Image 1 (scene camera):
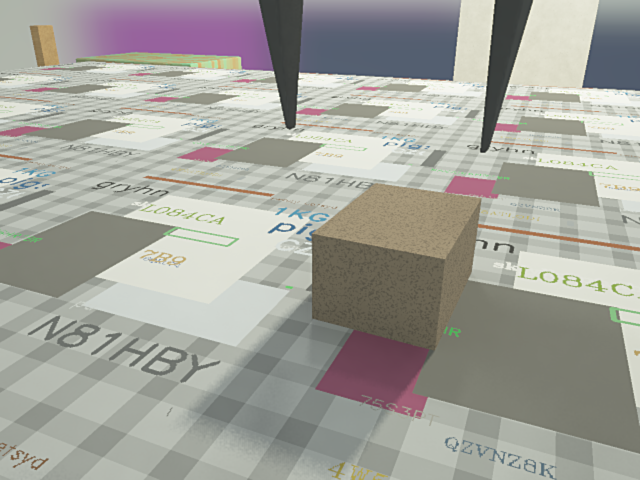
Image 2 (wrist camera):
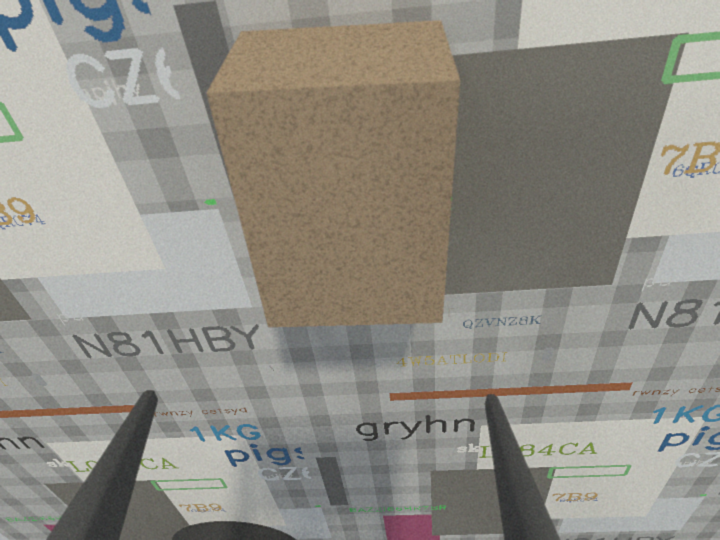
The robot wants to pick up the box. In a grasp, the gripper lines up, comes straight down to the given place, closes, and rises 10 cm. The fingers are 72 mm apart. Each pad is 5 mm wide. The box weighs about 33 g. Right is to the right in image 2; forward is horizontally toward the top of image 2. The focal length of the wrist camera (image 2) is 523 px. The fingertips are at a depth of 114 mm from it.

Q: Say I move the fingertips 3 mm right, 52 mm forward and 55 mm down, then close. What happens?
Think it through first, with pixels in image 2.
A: Open fingertips: (182, 63) and (496, 64)
Their height above the table: 17 mm
Way in: clear.
The fingers overlap it by 20 mm from their tips.
Width at the pads: 50 mm
Once gripped, the pads press on it head-on.
Weight: about 33 g
Center of mass: (347, 185), 34 mm horizontally from the middle of where it's gripped
The pads can hold that.
Answer: It's held firmly, and lifts cleanly.
